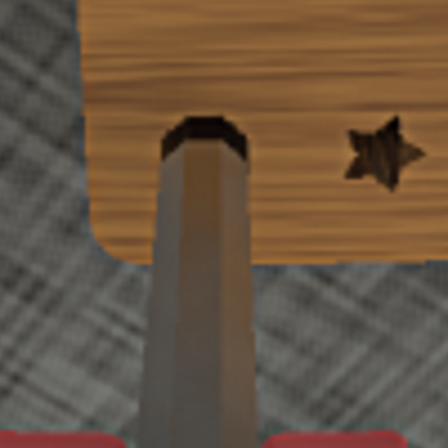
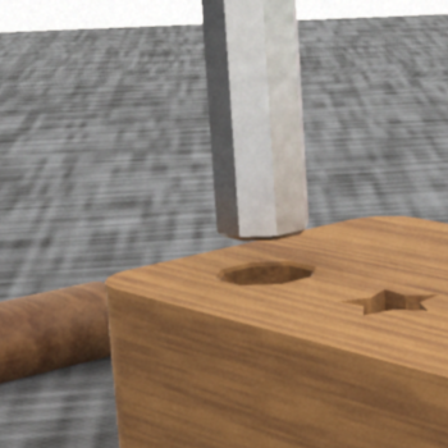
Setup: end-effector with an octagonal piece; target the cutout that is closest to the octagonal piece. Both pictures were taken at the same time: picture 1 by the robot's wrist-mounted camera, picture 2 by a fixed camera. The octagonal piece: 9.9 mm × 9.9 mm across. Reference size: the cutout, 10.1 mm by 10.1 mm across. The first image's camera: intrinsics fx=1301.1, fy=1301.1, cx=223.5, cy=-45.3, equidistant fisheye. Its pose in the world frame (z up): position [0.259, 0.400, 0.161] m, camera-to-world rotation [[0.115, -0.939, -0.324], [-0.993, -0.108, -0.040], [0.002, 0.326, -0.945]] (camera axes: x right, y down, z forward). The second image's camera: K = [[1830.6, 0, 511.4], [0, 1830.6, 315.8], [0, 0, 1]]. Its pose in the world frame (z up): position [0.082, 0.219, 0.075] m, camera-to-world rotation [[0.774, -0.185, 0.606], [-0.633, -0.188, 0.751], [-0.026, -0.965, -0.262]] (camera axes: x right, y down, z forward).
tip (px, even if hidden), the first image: (204, 176)
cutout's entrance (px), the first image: (204, 156)
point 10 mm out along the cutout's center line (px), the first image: (203, 198)
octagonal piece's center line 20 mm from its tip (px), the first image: (202, 271)
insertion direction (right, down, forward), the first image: [0.00, -0.33, 0.95]
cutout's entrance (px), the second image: (266, 273)
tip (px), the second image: (263, 232)
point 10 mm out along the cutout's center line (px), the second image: (260, 186)
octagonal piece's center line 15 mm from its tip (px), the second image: (255, 100)
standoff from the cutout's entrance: 4.7 mm
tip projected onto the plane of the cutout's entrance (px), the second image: (266, 273)
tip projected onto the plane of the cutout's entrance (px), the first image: (204, 156)
